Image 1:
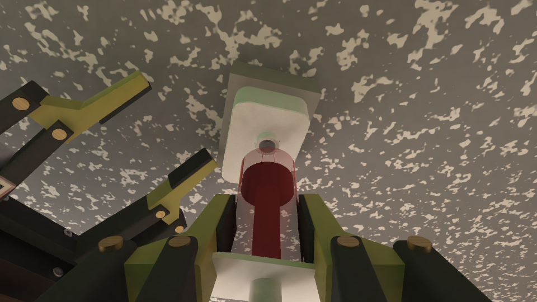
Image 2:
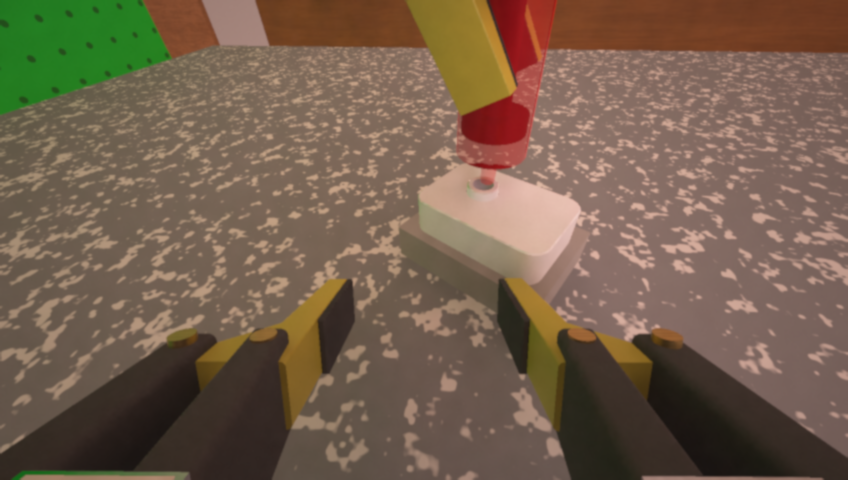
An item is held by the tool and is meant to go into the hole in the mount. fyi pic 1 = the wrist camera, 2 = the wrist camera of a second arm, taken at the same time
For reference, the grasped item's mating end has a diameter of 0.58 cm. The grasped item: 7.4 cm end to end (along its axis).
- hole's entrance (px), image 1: x=267, y=146
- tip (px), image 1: x=268, y=150
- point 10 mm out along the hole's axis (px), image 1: x=266, y=161
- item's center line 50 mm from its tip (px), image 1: x=266, y=254
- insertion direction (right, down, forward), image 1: [0.01, -0.65, 0.76]
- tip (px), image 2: x=487, y=181
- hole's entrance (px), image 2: x=483, y=184
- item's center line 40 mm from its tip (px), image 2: x=502, y=54
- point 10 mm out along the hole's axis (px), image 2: x=485, y=159
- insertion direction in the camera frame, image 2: [0.03, 0.75, 0.66]
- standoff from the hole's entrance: 1.3 mm
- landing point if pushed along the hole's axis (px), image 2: x=486, y=184
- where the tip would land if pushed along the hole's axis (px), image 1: x=268, y=148
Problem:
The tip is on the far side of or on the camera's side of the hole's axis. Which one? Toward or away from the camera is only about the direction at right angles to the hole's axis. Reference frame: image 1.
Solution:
far side
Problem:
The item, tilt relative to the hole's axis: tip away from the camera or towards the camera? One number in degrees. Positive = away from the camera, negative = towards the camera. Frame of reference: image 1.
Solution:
0
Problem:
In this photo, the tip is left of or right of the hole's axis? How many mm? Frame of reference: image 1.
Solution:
right, 0.6 mm
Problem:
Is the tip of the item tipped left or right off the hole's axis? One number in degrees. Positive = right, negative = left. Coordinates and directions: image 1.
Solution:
0
